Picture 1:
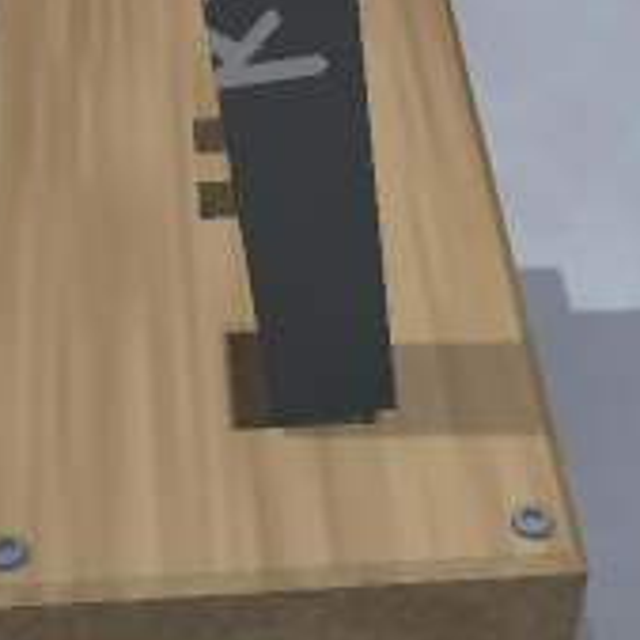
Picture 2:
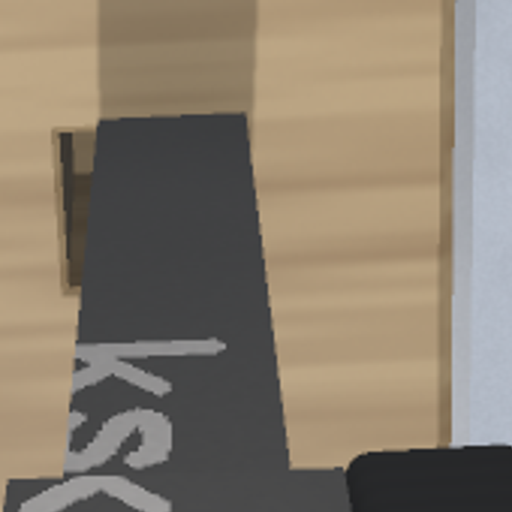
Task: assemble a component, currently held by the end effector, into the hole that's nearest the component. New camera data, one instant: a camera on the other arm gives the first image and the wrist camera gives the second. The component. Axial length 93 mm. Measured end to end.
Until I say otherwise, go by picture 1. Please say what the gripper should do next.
Tilt the component's back end 7 deg right, pivoting on its tip. Shift the component 3.4 mm left and 2.6 mm farther from the camera. Then push it straight in.
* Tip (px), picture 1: (328, 374)
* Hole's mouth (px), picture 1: (299, 372)
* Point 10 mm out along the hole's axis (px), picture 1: (300, 308)
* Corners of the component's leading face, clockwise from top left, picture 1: (263, 342), (381, 325), (396, 408), (273, 426)
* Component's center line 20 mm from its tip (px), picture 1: (310, 237)
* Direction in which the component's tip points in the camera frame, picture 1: [0.11, 0.66, 0.75]
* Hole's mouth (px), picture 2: (144, 209)
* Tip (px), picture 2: (174, 183)
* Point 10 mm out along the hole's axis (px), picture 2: (147, 240)
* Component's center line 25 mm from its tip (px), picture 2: (176, 303)
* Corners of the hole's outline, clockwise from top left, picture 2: (58, 134), (223, 125), (228, 281), (68, 289)
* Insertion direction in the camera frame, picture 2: [0.00, -0.30, 0.95]
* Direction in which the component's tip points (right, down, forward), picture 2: [0.04, -0.41, 0.91]
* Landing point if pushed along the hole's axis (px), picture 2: (173, 177)
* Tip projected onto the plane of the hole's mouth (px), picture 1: (328, 389)
